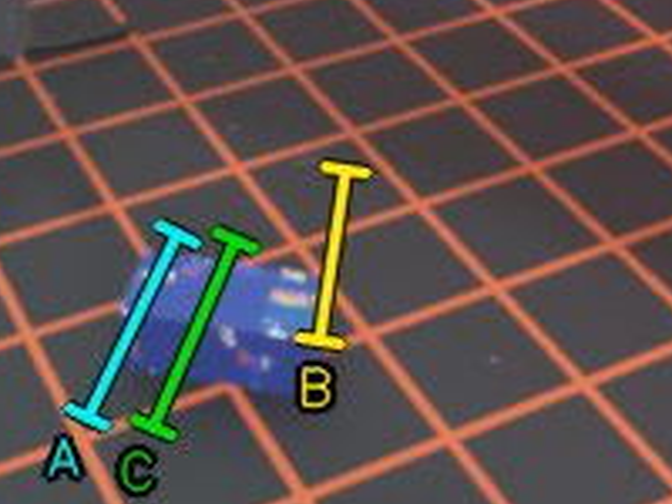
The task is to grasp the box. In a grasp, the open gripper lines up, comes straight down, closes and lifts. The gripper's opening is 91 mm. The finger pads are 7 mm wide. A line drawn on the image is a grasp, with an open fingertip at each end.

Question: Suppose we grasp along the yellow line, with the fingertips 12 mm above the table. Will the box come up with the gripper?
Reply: No
